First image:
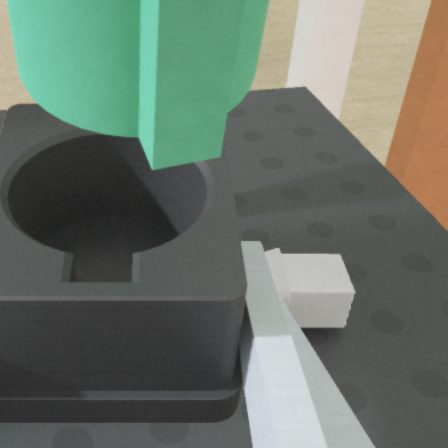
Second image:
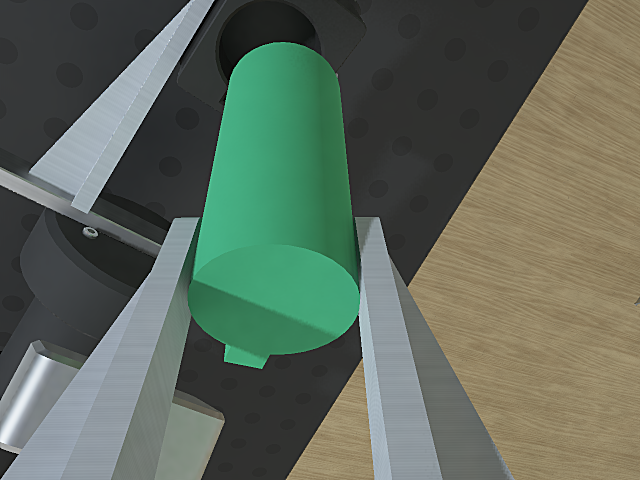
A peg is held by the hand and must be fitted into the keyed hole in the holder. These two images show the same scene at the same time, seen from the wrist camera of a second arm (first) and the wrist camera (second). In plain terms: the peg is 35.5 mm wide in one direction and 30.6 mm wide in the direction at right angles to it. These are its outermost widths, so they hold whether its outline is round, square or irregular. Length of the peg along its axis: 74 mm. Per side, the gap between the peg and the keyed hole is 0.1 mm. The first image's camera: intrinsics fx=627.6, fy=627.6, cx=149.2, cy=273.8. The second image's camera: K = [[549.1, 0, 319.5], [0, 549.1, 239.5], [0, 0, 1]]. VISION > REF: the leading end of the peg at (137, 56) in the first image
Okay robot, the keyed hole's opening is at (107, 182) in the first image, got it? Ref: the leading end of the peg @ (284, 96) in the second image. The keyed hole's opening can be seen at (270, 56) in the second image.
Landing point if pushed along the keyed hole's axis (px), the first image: (139, 188)

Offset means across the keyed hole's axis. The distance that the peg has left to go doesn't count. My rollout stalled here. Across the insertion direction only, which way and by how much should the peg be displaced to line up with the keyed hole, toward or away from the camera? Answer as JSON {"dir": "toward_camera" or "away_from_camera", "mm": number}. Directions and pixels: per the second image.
{"dir": "toward_camera", "mm": 4}

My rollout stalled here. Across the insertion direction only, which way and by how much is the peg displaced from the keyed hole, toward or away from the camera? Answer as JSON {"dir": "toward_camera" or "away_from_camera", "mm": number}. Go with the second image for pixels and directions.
{"dir": "away_from_camera", "mm": 4}
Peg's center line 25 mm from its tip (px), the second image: (282, 148)

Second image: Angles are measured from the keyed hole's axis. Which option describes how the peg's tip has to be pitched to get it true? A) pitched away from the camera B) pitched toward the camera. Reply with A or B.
A

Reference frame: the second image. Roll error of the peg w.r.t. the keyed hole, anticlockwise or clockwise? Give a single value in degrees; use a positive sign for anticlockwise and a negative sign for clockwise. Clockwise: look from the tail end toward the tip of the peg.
16

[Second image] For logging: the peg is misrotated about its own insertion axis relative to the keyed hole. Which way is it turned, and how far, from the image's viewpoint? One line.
counterclockwise 16 degrees
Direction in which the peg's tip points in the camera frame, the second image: [-0.02, -0.70, 0.72]
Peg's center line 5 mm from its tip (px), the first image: (137, 20)
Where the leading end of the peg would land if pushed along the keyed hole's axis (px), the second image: (281, 69)
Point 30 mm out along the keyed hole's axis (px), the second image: (273, 93)
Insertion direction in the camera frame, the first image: [0.00, 0.70, 0.71]

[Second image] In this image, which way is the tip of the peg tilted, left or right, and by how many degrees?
Right, 5 degrees

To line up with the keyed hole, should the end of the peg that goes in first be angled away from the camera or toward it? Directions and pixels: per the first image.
toward

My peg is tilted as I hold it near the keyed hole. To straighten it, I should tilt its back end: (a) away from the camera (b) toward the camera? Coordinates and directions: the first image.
a
